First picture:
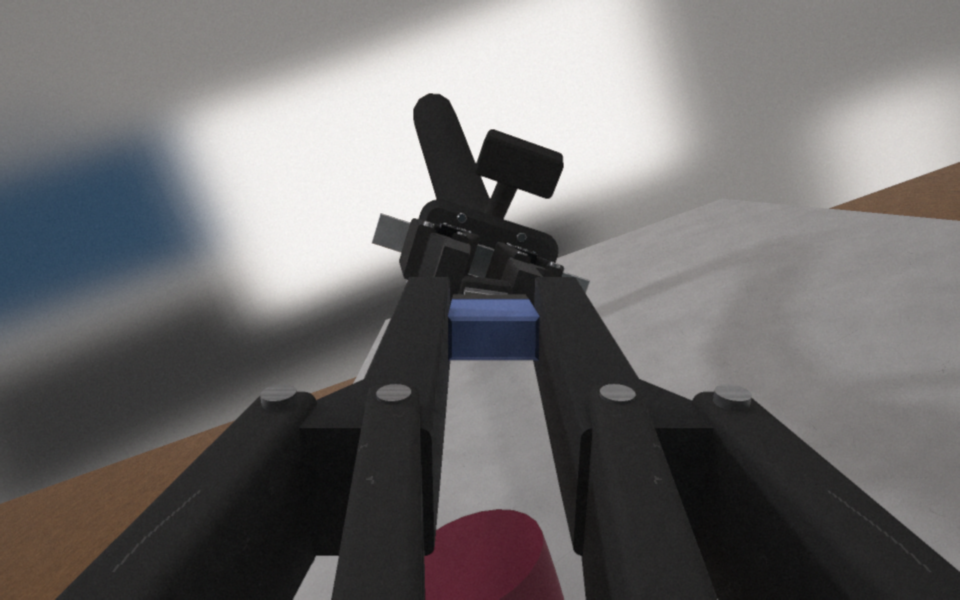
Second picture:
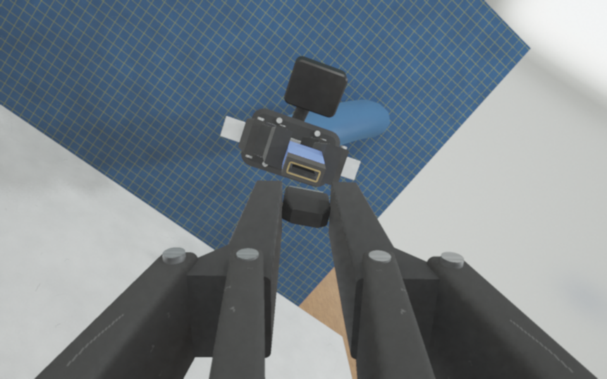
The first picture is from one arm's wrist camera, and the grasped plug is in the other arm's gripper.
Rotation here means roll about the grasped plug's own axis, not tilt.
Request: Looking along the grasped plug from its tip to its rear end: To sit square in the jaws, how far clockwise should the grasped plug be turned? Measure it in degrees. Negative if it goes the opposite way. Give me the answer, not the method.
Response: 10

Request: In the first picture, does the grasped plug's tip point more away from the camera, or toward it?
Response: Toward

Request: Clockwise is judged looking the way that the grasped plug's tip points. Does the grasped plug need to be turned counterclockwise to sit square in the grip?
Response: Yes

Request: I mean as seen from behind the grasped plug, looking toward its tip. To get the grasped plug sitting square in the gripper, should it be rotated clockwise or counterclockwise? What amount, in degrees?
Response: Counterclockwise, 10°

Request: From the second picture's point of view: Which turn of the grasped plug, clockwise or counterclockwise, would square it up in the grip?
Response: Counterclockwise
